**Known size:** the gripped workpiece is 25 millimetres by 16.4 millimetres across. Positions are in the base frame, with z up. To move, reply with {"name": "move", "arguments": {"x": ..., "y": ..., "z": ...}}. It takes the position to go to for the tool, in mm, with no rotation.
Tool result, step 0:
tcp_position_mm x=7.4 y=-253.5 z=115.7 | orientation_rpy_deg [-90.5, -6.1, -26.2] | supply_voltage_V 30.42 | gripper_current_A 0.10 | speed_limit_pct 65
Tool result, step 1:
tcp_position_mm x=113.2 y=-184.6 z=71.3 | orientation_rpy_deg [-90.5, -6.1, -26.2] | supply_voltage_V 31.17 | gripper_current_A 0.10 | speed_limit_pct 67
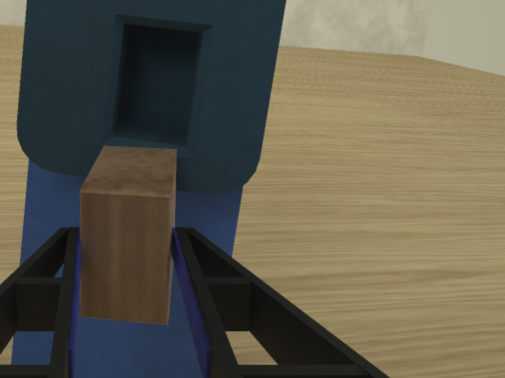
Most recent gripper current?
0.10 A
